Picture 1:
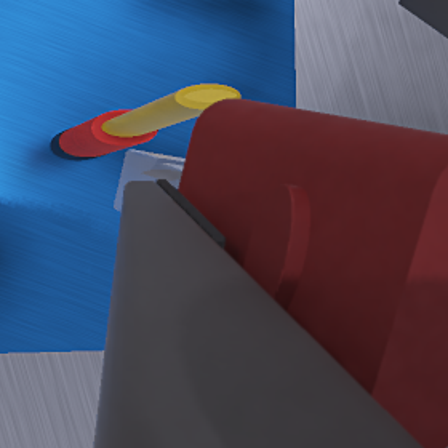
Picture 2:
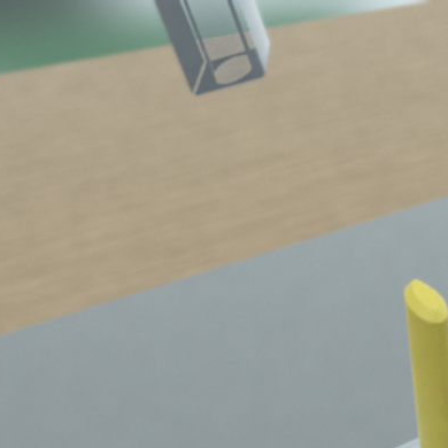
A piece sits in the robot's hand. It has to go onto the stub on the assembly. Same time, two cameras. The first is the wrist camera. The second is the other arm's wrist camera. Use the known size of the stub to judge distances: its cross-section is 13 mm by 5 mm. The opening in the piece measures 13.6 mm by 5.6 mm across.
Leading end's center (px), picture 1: (173, 188)
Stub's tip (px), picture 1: (210, 95)
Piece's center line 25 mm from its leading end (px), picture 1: (245, 214)
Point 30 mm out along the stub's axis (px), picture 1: (288, 66)
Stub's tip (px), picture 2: (424, 294)
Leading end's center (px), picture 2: (233, 68)
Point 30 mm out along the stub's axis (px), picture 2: (406, 82)
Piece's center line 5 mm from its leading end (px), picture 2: (220, 33)
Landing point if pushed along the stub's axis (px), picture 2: (268, 267)
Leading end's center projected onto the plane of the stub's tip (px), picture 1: (114, 196)
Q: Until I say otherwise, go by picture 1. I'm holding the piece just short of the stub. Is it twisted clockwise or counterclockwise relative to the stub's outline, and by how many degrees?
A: Clockwise, 11 degrees.
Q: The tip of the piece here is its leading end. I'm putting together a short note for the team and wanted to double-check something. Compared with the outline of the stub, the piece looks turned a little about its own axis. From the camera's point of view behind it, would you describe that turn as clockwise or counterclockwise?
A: Clockwise
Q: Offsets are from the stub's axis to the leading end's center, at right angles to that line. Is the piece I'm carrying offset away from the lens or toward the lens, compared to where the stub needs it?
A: It's offset toward the lens.
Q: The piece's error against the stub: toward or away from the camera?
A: Toward
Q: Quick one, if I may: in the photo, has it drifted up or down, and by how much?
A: Down, 13.9 mm
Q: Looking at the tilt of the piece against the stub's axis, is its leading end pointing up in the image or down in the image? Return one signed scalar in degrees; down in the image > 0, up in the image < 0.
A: -11
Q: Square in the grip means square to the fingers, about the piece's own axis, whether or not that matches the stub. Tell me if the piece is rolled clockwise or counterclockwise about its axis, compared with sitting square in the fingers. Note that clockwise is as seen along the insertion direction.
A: Clockwise
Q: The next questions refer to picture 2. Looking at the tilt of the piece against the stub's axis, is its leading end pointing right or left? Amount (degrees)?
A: 11 deg right
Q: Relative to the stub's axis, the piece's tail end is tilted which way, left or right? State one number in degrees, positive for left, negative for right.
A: 11
